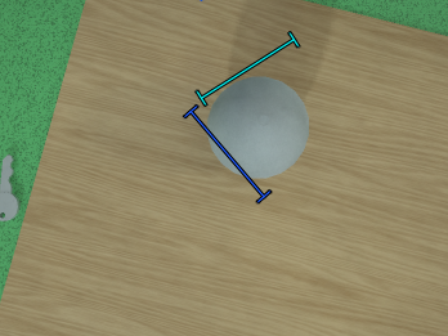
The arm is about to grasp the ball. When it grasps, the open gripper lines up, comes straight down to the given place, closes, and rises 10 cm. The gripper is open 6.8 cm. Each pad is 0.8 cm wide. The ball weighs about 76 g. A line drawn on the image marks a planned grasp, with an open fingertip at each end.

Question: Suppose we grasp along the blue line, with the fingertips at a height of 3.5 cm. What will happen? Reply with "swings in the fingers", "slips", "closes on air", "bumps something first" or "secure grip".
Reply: slips
